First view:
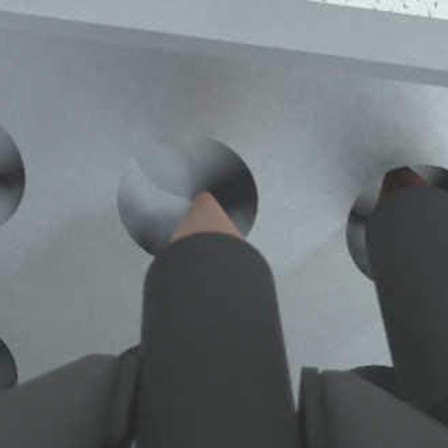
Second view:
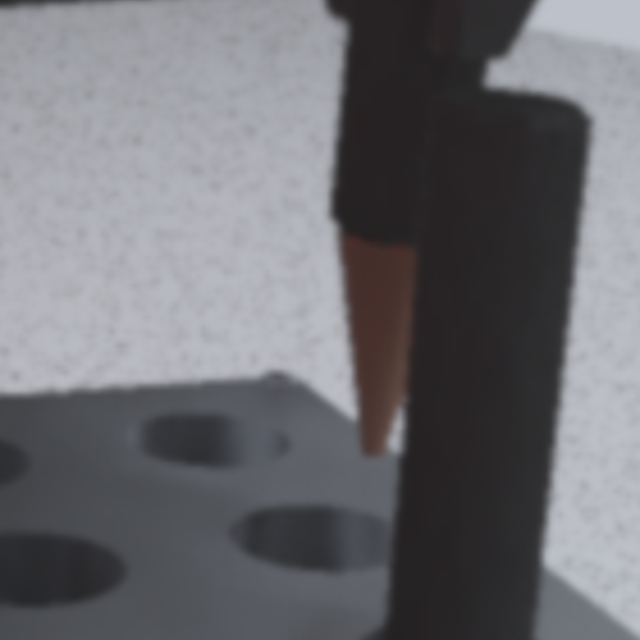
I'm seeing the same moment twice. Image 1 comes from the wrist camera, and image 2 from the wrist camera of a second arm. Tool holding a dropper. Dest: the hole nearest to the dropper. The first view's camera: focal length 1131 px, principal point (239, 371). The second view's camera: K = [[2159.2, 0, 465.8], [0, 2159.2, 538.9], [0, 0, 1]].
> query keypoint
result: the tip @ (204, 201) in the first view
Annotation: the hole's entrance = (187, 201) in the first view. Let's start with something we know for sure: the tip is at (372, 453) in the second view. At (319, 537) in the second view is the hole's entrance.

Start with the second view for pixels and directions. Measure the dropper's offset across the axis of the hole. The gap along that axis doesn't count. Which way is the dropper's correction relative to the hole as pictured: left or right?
Left
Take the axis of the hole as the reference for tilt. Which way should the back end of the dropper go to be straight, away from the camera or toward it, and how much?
Away from the camera, 2.3 degrees.
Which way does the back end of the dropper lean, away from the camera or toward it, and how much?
Toward the camera, 2.3 degrees.
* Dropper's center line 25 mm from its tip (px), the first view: (209, 297)
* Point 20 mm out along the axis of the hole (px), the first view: (180, 270)
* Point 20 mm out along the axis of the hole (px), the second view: (333, 345)
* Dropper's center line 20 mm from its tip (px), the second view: (394, 258)
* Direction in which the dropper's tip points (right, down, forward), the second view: [-0.12, 0.91, 0.40]
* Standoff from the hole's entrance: 9.2 mm
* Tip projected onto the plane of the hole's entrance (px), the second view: (365, 540)
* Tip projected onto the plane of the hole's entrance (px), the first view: (206, 172)
